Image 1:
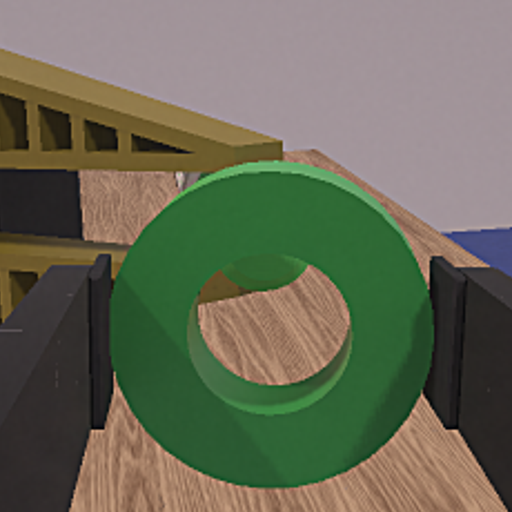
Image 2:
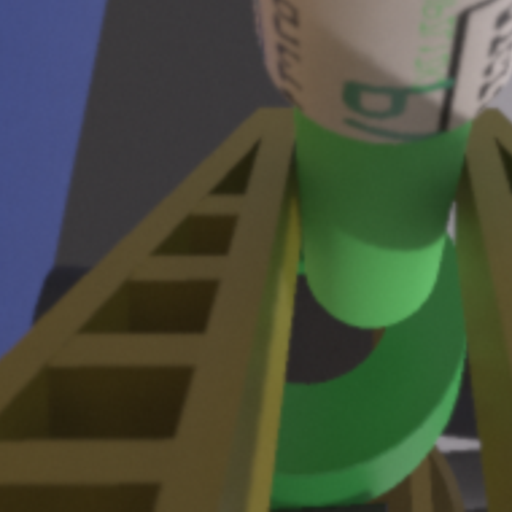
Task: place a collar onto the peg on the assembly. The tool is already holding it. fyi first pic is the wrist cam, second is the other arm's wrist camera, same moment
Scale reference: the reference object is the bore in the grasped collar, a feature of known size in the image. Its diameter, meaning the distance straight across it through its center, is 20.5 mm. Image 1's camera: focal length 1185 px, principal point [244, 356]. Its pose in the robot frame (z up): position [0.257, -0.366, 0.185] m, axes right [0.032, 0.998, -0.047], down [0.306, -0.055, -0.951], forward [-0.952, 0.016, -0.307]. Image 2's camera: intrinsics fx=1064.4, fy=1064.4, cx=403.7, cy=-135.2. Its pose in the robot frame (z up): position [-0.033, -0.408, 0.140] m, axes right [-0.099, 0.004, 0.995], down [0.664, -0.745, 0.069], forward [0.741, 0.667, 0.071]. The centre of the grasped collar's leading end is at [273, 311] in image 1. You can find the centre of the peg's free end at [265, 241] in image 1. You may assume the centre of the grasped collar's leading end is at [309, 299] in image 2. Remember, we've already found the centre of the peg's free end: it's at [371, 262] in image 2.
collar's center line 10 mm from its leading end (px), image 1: [270, 329]
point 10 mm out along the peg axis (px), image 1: [272, 253]
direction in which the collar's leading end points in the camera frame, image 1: [0.06, -0.25, 0.97]
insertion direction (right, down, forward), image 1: [-0.09, -0.26, 0.96]
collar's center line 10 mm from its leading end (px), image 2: [310, 334]
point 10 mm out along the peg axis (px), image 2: [369, 289]
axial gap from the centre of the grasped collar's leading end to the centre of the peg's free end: 13 mm
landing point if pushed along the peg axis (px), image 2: [306, 265]
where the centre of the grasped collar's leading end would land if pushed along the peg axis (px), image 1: [263, 292]

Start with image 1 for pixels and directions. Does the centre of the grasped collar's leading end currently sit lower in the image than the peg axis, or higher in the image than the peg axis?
lower

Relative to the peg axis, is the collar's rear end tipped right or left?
left

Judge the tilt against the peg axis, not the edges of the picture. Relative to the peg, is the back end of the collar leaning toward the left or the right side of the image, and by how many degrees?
Toward the left side, 9 degrees

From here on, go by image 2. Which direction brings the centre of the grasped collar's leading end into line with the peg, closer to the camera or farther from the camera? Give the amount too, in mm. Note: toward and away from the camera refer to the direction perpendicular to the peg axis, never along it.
0 mm
